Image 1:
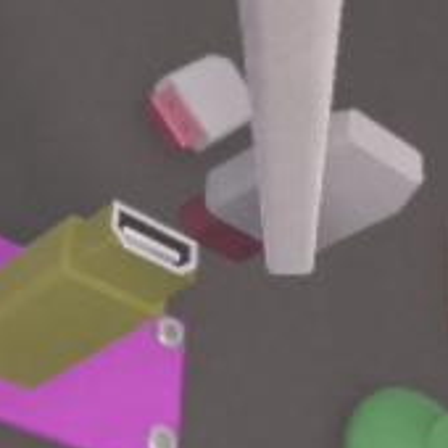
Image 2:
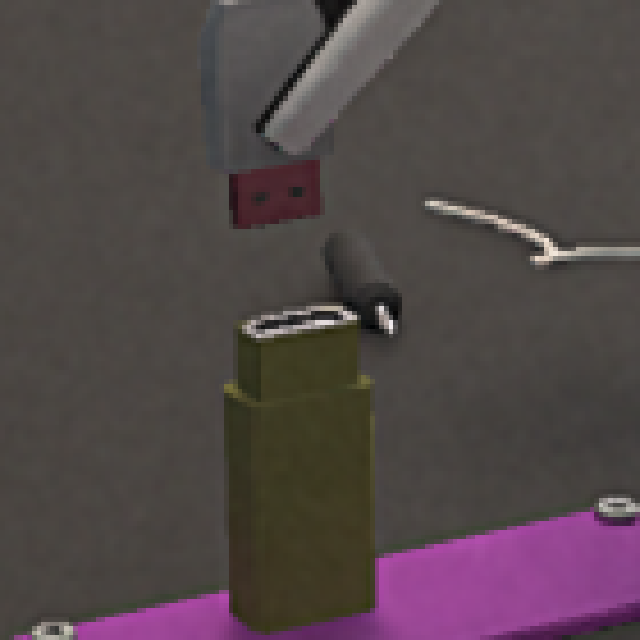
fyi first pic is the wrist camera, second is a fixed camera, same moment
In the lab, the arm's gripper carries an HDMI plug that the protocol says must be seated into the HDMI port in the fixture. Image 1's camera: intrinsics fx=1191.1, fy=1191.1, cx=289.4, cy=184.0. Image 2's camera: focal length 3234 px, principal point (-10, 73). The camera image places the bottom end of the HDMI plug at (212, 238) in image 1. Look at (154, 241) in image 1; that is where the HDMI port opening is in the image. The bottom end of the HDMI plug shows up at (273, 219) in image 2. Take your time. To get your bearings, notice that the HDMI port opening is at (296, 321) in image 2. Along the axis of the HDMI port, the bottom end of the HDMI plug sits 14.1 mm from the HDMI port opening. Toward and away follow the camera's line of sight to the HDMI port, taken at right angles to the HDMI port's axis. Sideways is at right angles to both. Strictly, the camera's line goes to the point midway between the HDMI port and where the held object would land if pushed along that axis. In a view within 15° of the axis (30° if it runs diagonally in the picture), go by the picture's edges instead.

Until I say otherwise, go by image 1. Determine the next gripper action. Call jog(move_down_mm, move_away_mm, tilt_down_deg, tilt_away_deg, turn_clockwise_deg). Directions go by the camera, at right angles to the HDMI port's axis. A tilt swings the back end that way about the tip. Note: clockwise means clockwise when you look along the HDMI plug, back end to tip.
jog(-4.3, 4.6, -3, 3, 0)
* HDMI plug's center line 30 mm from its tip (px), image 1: (362, 159)
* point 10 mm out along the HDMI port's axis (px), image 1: (196, 215)
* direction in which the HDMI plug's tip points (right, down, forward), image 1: [-0.70, 0.37, 0.61]
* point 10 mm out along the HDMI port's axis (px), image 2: (295, 257)
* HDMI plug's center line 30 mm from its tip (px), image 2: (262, 22)
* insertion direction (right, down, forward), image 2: [0.05, 0.97, 0.25]
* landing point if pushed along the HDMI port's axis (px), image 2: (276, 309)
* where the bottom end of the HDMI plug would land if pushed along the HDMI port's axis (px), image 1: (152, 275)
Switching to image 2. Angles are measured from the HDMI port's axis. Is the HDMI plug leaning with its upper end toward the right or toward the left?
Its upper end is leaning toward the left.
